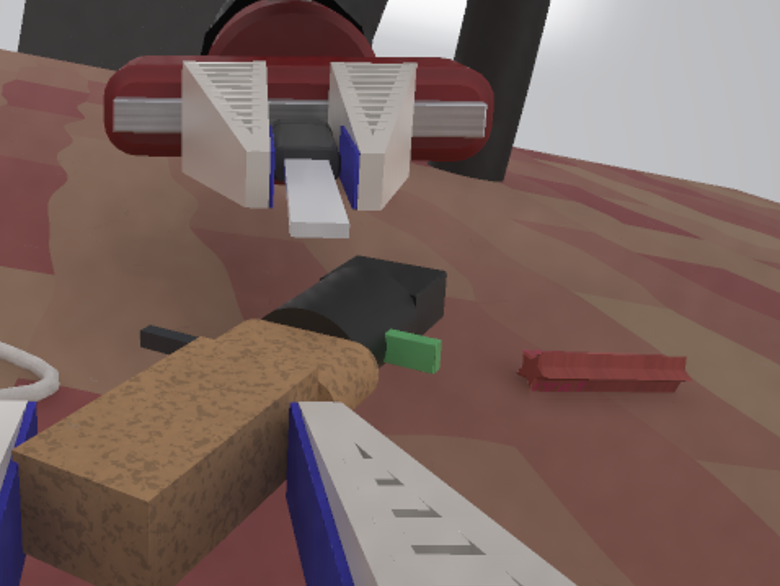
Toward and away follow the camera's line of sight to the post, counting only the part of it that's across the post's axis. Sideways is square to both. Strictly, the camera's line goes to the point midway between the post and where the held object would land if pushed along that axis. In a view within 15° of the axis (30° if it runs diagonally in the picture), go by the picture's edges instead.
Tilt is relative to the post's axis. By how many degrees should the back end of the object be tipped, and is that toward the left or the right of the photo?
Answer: 27°, toward the right.

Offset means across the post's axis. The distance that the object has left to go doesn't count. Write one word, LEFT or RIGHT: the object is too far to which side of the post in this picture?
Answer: RIGHT

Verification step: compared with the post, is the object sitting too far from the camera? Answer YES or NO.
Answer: YES

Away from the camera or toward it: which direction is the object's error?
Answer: Away from the camera.
